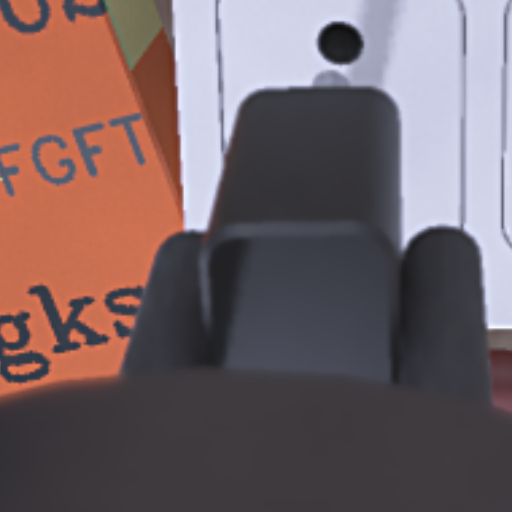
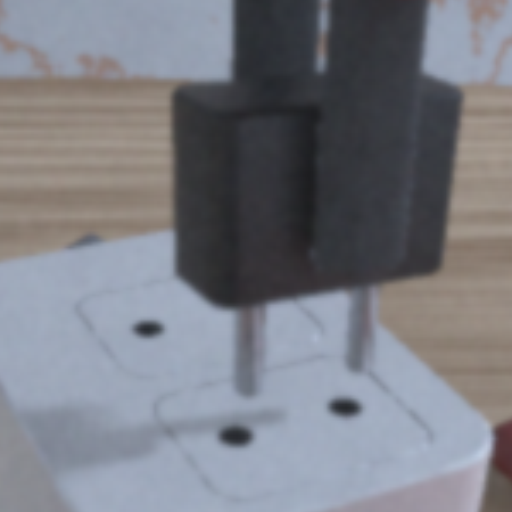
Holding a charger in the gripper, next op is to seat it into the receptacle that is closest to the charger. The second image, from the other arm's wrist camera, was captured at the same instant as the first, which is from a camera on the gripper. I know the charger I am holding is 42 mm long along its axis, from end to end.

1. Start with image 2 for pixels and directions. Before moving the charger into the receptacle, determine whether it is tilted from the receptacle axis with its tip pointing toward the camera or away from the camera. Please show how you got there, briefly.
If it were straight, the charger would be seen about 57° from end-on
It's seen about 64° from end-on
Its rear end leans 64 - 57 = 7° away from the camera, so its tip points toward the camera
Answer: Toward

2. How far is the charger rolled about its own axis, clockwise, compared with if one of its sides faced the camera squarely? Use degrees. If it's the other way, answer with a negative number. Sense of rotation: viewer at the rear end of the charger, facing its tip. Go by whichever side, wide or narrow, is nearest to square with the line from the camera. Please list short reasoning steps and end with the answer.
Across its tip, its midline runs from x=235, y=394 to x=370, y=366
Square to the camera, that would run from x=227, y=376 to x=381, y=384
So it's rolled about 31° counterclockwise
Answer: -31

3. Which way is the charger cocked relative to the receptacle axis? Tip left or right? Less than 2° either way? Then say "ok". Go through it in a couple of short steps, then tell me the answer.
Tip at x=304, y=380
30 mm back along its center line: x=315, y=178
If it were straight, that would be at x=317, y=187
The difference has a component of 2.4 px left
At about 7.48 px/mm, that's 2.4 / 7.48 = 0.3 mm
Its rear end leans asin(0.3 / 30) = 1° that way, so its tip points right
Answer: ok

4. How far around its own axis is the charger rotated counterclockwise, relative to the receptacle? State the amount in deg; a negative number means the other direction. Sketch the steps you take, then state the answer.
Across its tip, its midline runs from x=235, y=394 to x=370, y=366
Matched to the receptacle, that would run from x=235, y=394 to x=370, y=366
So it's rolled about 0°
Answer: 0

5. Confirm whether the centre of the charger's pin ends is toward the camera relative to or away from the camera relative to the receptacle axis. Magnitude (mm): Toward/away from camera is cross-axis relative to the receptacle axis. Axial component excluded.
Away, 1.0 mm

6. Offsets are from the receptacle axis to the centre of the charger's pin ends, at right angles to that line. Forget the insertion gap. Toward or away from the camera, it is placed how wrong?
Too far away from the camera

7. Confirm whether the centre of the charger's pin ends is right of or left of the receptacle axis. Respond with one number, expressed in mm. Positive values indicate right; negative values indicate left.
+1.6
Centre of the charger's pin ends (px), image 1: x=333, y=158
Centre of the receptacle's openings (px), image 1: x=341, y=116
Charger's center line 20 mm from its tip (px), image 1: x=321, y=263
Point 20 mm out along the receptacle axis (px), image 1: x=312, y=202
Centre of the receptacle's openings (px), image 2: x=291, y=421
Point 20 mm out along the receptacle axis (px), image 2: x=298, y=304
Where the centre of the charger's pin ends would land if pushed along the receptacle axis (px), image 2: x=302, y=418
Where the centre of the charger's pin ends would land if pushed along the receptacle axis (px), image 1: x=342, y=130

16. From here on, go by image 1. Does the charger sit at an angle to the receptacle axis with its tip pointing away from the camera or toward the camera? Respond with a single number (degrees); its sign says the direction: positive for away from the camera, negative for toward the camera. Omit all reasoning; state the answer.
-1
